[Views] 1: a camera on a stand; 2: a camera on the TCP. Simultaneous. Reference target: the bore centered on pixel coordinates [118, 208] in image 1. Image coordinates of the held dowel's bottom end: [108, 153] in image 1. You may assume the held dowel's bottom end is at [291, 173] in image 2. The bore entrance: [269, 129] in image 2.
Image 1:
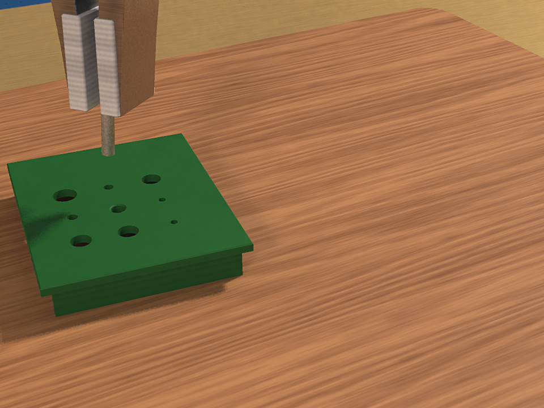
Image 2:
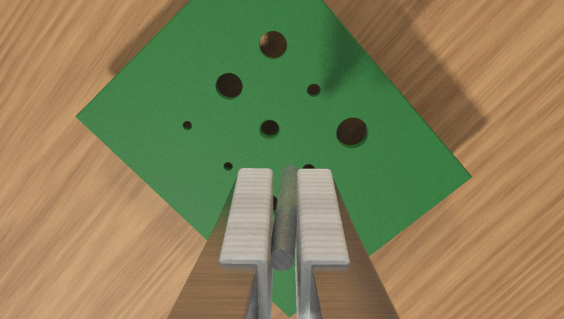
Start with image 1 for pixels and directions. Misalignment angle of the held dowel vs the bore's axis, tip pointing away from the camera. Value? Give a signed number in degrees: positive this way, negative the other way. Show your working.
If it were straight, the held dowel would be seen about 63° from end-on
It's seen about 65° from end-on
Its back end leans 65 - 63 = 2° farther from the camera, so its tip points closer to the camera
=> -2
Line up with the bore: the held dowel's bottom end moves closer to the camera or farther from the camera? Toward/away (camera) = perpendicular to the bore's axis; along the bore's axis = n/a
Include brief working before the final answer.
Image 1: tip at [108, 153], bore at [118, 208]
Image 2: tip at [291, 173], bore at [269, 129]
Let g be the gap along the axis, d the offset away from image 1's camera, and s the offset to the right in image 1
s ≈ -1.2 mm
In image 1 it looks 19.7 mm out along the axis: 0.86 g + 0.51 d = 19.7
In image 2 it looks 6.5 mm across the axis (right is positive): 0.65 d - 0.76 s = 6.5
Solving: g = 17.8 mm, d = 8.6 mm
=> closer
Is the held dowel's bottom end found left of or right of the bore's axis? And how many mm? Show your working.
Tip at [108, 153], bore at [118, 208]
Gap along the axis ≈ 17.8 mm
Pushed straight in, it lands at [113, 196]
Its miss has a component of 3.3 px left
Scale that way ≈ 2.82 px/mm
Offset = 3.3 / 2.82 = 1.2 mm
=> left, 1.2 mm
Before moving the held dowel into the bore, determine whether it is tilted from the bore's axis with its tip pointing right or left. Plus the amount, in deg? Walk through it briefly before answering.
Tip at [108, 153]
10 mm back along its center line: [107, 127]
If it were straight, that would be at [105, 128]
The difference has a component of 2.7 px right
At about 2.91 px/mm, that's 2.7 / 2.91 = 0.9 mm
Its back end leans asin(0.9 / 10) = 5° that way, so its tip points left
=> left, 5°
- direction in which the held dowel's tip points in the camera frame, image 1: [-0.07, 0.88, 0.47]
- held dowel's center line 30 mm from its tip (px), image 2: [283, 237]
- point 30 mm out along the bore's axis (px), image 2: [265, 164]
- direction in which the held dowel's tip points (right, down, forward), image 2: [0.06, -0.39, 0.92]
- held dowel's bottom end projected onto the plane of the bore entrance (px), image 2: [290, 151]
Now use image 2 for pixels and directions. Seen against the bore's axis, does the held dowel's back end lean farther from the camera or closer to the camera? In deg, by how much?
farther, 5°
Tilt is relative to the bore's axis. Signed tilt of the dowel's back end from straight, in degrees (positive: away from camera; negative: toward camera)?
+5°
